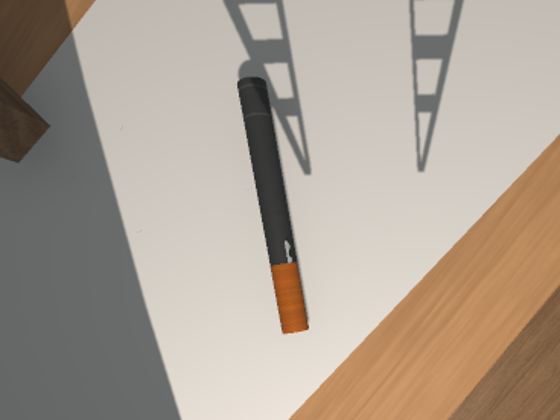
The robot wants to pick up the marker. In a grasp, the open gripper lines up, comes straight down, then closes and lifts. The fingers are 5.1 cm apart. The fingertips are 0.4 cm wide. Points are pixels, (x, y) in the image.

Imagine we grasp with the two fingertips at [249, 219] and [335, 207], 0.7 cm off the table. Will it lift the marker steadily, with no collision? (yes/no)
yes
